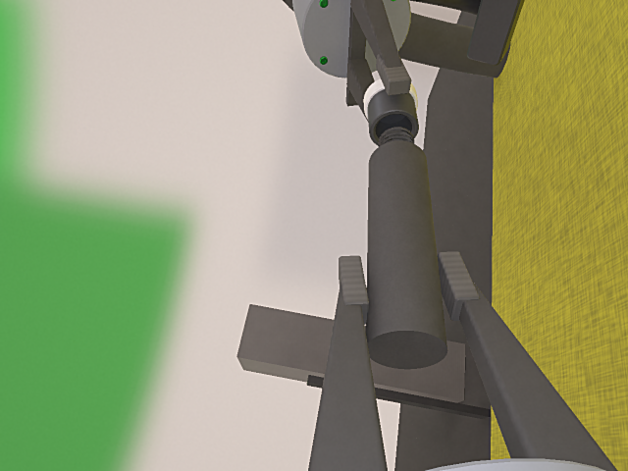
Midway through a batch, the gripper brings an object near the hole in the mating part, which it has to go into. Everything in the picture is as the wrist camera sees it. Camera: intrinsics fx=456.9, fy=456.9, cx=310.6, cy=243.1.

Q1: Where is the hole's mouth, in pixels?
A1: [393, 130]

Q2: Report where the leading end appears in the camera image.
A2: [396, 141]

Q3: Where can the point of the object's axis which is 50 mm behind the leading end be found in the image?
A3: [400, 223]

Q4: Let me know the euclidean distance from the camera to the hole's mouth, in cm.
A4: 21.9 cm

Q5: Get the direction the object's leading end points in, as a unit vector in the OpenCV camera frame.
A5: [0.09, -0.75, 0.65]

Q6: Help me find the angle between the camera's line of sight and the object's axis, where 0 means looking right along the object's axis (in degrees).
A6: 37°

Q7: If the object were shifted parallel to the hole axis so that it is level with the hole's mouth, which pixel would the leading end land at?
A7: [394, 126]

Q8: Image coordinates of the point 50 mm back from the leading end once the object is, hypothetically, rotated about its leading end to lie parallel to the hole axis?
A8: [407, 229]

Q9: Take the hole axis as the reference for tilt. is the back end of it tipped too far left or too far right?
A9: left

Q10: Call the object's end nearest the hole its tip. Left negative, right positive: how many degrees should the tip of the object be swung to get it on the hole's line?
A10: -3°

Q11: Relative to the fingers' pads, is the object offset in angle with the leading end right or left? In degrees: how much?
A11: Right, 7°

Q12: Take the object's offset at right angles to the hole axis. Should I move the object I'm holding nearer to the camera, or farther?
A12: I should move it farther.

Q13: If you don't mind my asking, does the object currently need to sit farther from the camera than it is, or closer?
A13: farther

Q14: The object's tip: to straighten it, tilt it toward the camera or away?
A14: Toward, by 4°.

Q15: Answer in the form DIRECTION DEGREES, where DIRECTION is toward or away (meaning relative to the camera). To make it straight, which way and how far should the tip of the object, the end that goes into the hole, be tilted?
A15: toward 4

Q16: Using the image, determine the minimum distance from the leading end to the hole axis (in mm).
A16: 2.2 mm
